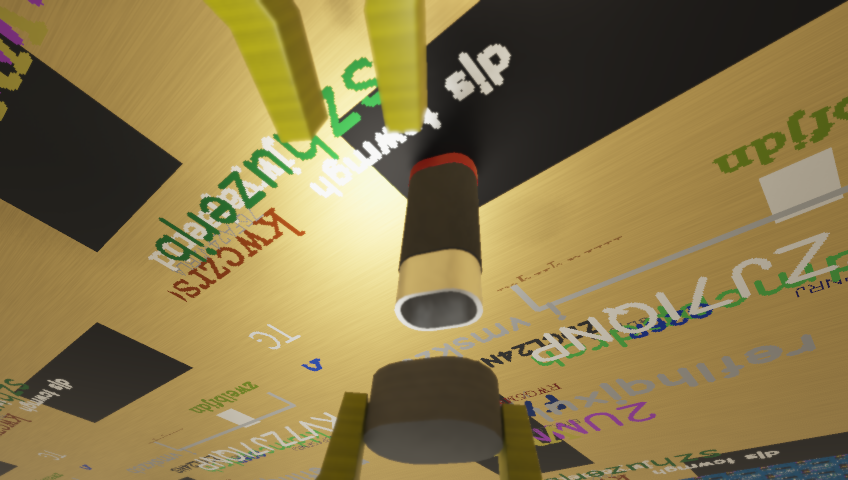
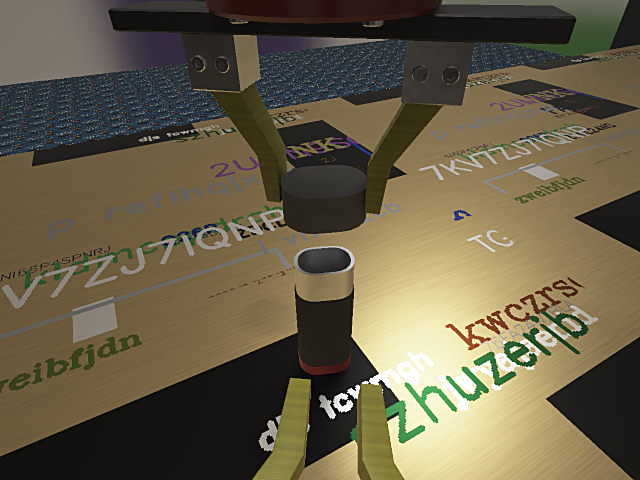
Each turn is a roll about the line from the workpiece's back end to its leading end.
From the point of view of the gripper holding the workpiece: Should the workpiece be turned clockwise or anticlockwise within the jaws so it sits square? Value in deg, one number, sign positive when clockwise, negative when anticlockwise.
21

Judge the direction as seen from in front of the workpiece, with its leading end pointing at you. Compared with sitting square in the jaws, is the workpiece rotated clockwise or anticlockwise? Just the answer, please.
clockwise

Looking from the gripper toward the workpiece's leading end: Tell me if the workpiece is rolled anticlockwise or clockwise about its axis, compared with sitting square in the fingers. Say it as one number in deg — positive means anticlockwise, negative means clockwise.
21

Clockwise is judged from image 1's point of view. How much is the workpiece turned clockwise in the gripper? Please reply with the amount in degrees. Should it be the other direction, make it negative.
-21
